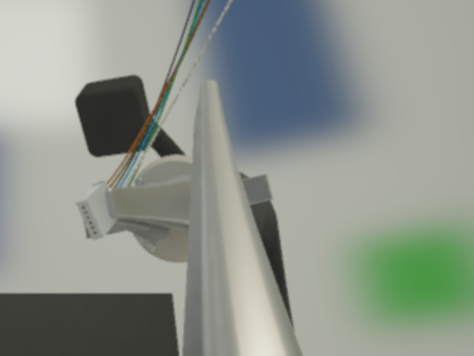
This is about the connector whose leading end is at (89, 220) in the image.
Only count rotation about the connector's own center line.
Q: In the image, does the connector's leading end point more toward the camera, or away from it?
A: toward
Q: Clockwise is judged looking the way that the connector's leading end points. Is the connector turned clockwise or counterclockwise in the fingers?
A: clockwise
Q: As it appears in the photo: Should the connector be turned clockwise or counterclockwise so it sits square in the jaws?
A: clockwise
